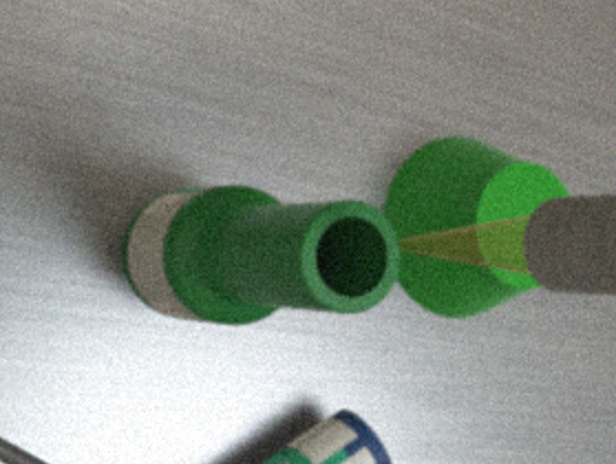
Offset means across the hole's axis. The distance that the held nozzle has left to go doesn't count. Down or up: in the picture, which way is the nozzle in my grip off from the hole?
up
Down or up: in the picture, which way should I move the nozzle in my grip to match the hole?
down
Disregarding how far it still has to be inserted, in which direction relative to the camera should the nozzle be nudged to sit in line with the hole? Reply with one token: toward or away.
toward
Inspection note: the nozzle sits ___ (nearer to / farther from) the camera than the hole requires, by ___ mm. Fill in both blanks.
Farther from, 3.6 mm
